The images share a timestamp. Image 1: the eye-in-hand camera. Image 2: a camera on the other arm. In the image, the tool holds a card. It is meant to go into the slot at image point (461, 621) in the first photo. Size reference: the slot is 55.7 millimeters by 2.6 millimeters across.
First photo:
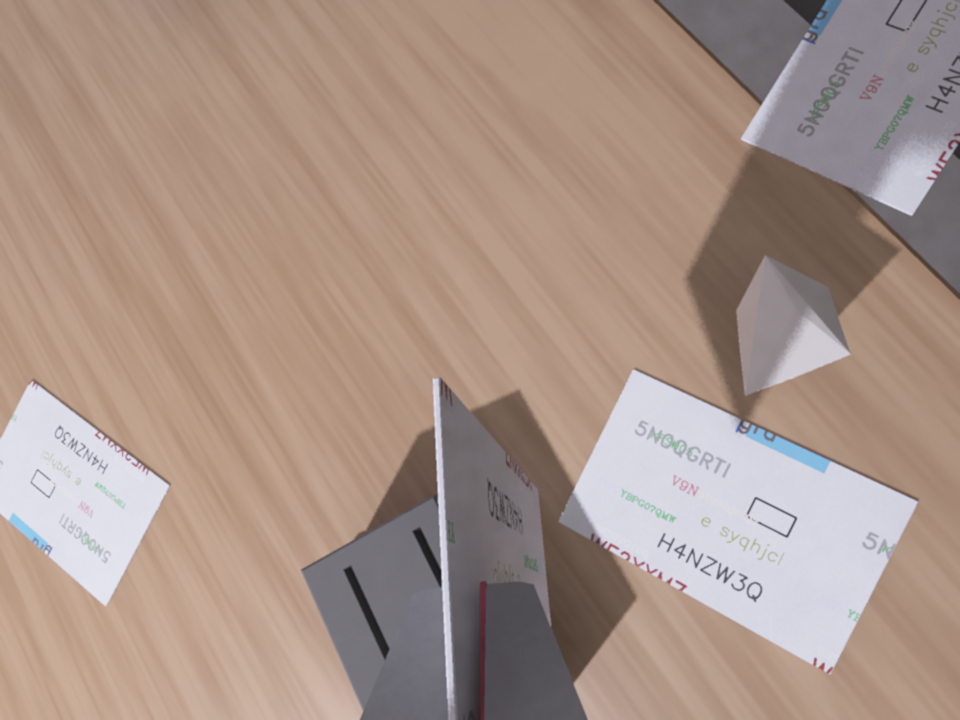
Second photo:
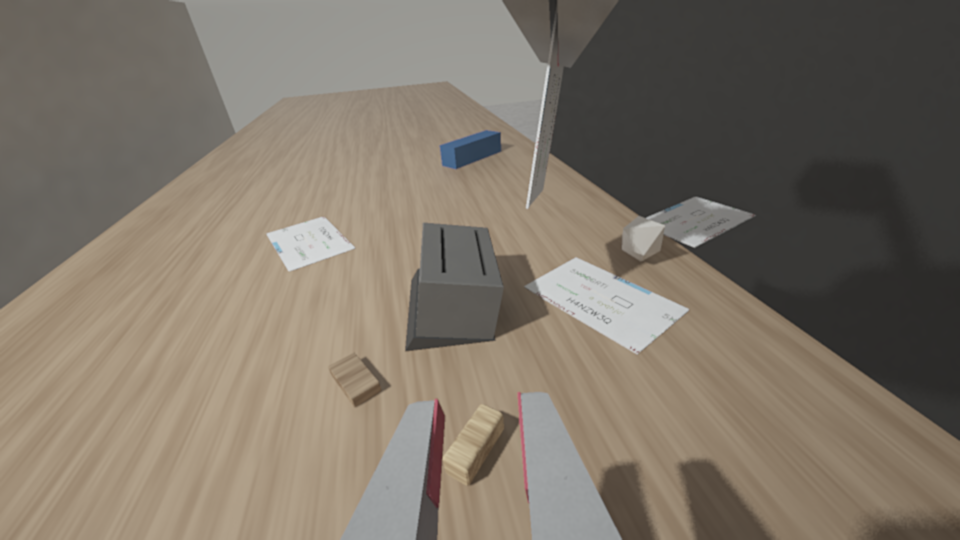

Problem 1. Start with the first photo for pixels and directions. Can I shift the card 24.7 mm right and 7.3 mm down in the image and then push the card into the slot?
No. That move goes the wrong way. Swing the card's tail end 5 degrees right and 7 degrees down in the image, pivoting on its tip. Turn it 23 degrees counterclockwise, as seen from its tail end. Shift the card 24.7 mm left and 7.3 mm down in the image. Then push it straight in.
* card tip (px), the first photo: (547, 613)
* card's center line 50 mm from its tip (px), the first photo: (508, 617)
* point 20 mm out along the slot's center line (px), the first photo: (449, 633)
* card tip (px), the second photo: (535, 198)
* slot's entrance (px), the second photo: (480, 250)
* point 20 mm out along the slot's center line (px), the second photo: (484, 220)
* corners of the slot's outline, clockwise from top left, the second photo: (474, 229), (477, 230), (487, 275), (483, 275)
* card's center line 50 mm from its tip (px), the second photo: (551, 99)
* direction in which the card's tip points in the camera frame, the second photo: [-0.10, 0.91, 0.39]
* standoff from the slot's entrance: 38.0 mm
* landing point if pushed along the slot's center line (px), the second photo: (522, 257)
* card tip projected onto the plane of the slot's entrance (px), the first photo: (552, 594)
